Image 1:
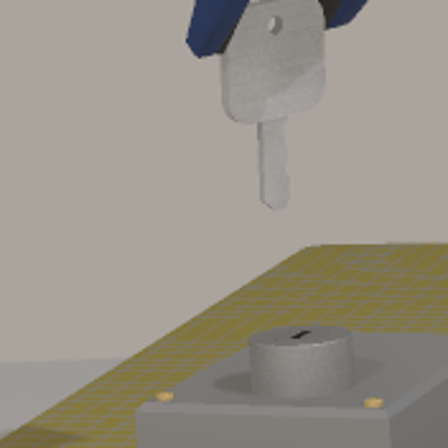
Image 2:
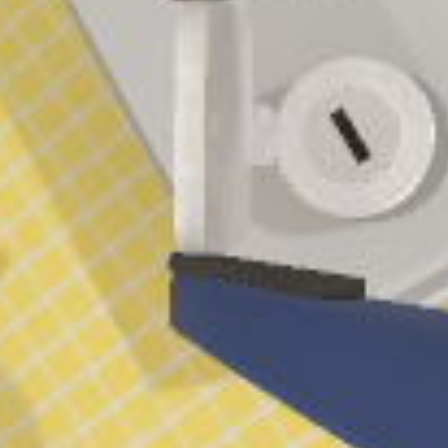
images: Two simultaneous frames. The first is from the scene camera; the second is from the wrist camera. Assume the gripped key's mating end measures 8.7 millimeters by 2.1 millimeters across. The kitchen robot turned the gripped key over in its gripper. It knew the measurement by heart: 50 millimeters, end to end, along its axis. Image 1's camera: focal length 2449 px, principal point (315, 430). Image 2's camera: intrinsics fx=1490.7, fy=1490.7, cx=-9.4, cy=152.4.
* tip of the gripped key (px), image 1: (278, 208)
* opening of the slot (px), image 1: (300, 335)
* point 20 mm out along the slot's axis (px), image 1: (294, 251)
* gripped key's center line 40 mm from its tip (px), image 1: (272, 41)
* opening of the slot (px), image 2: (350, 135)
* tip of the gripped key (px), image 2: (269, 132)
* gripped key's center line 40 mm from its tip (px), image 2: (208, 127)
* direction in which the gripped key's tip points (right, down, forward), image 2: [0.34, 0.00, 0.94]
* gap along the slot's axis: 30.3 mm
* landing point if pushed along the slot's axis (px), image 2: (335, 152)
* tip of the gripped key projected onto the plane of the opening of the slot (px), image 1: (286, 335)
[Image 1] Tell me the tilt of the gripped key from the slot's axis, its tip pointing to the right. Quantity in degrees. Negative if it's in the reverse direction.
-2
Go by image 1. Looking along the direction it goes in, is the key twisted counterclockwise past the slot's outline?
No.
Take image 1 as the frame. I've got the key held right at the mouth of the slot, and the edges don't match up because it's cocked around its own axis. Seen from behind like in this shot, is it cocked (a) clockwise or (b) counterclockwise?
a
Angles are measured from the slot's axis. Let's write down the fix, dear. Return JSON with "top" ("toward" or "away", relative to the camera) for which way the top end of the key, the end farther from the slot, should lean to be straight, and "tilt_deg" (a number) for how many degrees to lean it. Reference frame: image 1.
{"top": "away", "tilt_deg": 11}
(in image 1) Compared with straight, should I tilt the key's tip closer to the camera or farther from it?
Closer to the camera.
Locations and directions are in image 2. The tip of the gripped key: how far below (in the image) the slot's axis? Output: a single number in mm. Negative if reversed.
3.0
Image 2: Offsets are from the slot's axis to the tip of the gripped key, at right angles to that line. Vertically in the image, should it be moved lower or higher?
Higher
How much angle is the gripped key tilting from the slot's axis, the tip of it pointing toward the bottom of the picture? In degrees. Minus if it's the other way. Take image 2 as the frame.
-2
